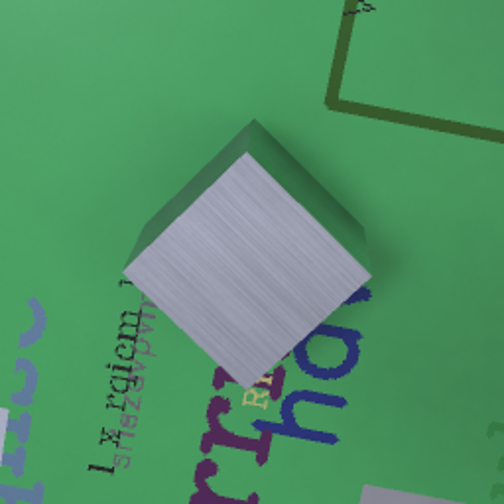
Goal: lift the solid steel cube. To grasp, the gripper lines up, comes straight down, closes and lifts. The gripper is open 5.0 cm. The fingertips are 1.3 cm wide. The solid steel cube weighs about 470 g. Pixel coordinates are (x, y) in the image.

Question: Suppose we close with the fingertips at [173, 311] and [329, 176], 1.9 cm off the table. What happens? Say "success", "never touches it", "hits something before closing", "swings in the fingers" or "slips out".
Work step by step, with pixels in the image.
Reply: Way in: clear.
The fingers overlap it by 2.0 cm from their tips.
Width at the pads: 3.9 cm
Once gripped, the pads press on it head-on.
Weight: about 470 g
Center of mass: [250, 248], 0.1 cm horizontally from the middle of where it's gripped
The pads can hold that.
Answer: success
